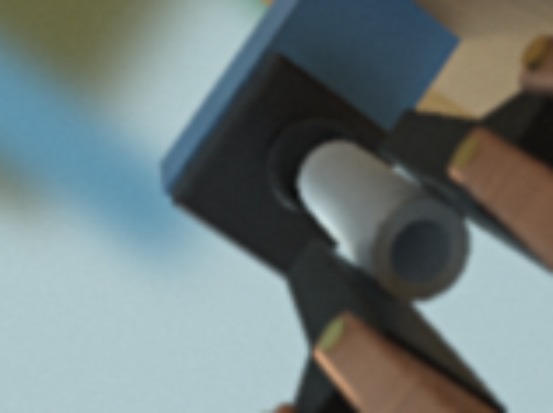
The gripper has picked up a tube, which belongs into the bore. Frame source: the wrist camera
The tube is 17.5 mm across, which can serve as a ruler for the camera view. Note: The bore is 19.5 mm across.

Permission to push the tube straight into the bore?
Yes. It's lined up and straight, so slide it straight in.
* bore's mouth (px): [317, 166]
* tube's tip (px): [338, 181]
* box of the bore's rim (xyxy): [278, 126, 355, 204]
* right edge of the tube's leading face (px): [375, 180]
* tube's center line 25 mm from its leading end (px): [368, 206]
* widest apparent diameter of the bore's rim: 80 px
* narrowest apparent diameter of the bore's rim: 76 px
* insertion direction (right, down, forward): [0.00, -0.15, 0.99]
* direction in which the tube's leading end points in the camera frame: [0.00, -0.15, 0.99]
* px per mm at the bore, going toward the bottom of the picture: 4.0
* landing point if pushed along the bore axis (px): [319, 165]
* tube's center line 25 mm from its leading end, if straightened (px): [368, 206]
